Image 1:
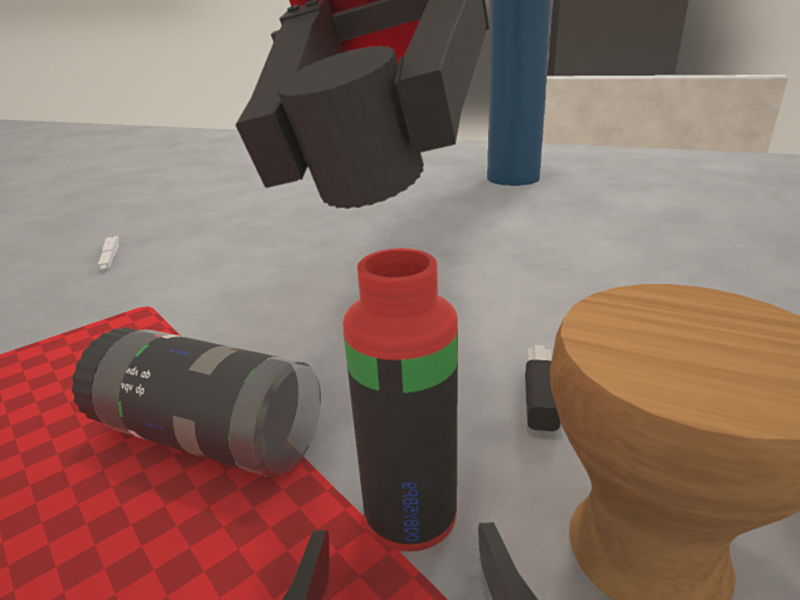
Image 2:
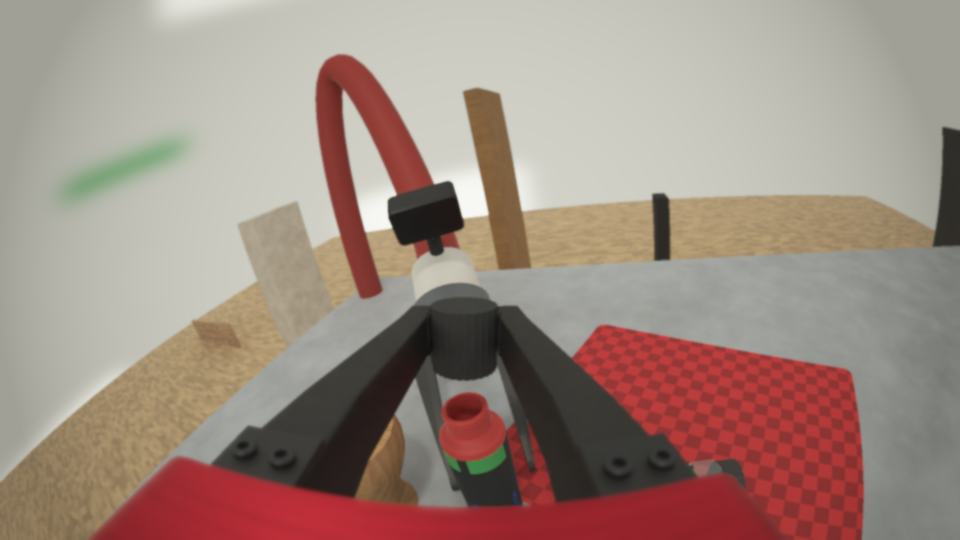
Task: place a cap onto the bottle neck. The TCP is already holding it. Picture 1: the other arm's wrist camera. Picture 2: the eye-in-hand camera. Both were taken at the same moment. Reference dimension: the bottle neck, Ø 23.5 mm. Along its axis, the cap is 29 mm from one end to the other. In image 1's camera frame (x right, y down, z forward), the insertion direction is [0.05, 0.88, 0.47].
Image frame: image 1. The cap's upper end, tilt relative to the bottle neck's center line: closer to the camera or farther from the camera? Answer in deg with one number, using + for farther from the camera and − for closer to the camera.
-10

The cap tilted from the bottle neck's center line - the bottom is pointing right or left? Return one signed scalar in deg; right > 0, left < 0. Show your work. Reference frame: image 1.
Bottom at (371, 179)
20 mm back along its center line: (347, 106)
If it were straight, that would be at (365, 100)
The difference has a component of 18.2 px left
At about 4.04 px/mm, that's 18.2 / 4.04 = 4.5 mm
Its upper end leans asin(4.5 / 20) = 13° that way, so its bottom points right
Answer: 13

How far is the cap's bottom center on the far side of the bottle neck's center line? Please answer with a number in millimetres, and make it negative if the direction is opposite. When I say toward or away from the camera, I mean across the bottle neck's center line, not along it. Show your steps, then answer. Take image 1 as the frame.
Image 1: bottom at (371, 179), bottle neck at (397, 263)
Image 2: bottom at (464, 366), bottle neck at (464, 407)
Let g be the gap along the axis, d the offset away from image 1's camera, and s the offset to the right in image 1
s ≈ -5.6 mm
In image 1 it looks 22.8 mm out along the axis: 0.91 g + 0.41 d + 0.01 s = 22.8
In image 2 it looks 17.7 mm out along the axis: 0.74 g - 0.67 d + 0.04 s = 17.7
Solving: g = 24.8 mm, d = 0.7 mm
Answer: 0.7
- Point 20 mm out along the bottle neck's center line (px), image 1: (393, 195)
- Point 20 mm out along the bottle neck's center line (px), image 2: (454, 376)
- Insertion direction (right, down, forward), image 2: [0.20, 0.91, 0.37]
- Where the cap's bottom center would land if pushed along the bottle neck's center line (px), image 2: (475, 405)
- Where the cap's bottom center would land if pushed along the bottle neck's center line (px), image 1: (377, 263)

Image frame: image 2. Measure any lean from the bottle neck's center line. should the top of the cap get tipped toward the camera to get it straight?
yes

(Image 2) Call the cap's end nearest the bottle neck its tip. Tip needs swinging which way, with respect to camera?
Away from the camera.
